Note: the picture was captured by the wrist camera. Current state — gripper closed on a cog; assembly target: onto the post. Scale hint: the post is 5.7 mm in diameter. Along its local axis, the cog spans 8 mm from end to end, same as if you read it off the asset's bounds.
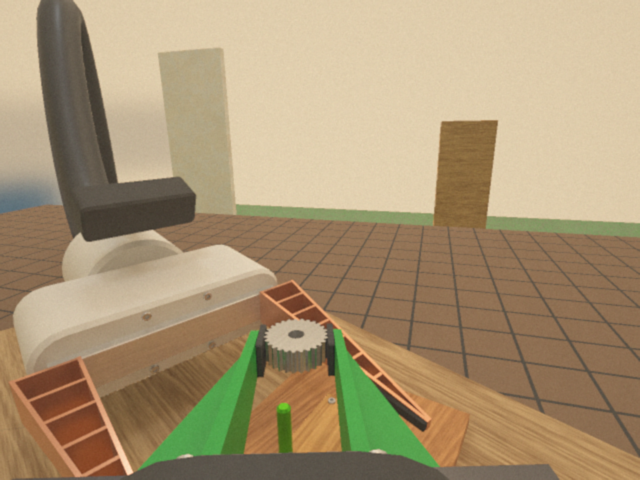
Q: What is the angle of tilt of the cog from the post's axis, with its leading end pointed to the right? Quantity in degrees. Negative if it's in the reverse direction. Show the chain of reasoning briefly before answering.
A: Leading end at [296, 354]
10 mm back along its center line: [296, 329]
If it were straight, that would be at [295, 329]
The difference has a component of 0.3 px to the right
At about 2.84 px/mm, that's 0.3 / 2.84 = 0.1 mm
Its rear end leans asin(0.1 / 10) = 1° that way, so its leading end points to the left
=> -1
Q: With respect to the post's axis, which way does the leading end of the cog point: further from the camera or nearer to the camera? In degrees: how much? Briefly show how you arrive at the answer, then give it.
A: Leading end at [296, 354]
10 mm back along its center line: [296, 329]
If it were straight, that would be at [295, 329]
The difference has a component of 0.1 px further from the camera
At about 1.45 px/mm, that's 0.1 / 1.45 = 0.1 mm
Its rear end leans asin(0.1 / 10) = 1° that way, so its leading end points nearer to the camera
=> 1° nearer
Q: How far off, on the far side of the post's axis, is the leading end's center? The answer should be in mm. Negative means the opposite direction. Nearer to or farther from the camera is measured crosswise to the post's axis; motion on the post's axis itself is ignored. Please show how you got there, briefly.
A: Leading end at [296, 354], post at [283, 406]
Gap along the axis ≈ 23.8 mm
Pushed straight on, it lands at [298, 408]
Its miss has a component of 4.0 px nearer to the camera
Scale that way ≈ 1.86 px/mm
Offset = 4.0 / 1.86 = 2.2 mm
=> -2.2
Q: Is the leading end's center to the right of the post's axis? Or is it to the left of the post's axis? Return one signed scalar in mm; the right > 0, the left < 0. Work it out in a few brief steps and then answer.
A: Leading end at [296, 354], post at [283, 406]
Gap along the axis ≈ 23.8 mm
Pushed straight on, it lands at [298, 408]
Its miss has a component of 15.1 px to the right
Scale that way ≈ 2.64 px/mm
Offset = 15.1 / 2.64 = 5.7 mm
=> 5.7
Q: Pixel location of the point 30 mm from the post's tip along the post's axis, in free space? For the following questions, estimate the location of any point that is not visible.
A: [280, 336]
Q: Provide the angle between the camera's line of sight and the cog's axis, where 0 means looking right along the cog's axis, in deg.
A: 57
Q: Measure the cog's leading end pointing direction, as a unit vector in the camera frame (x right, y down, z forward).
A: [0.00, 0.96, 0.28]
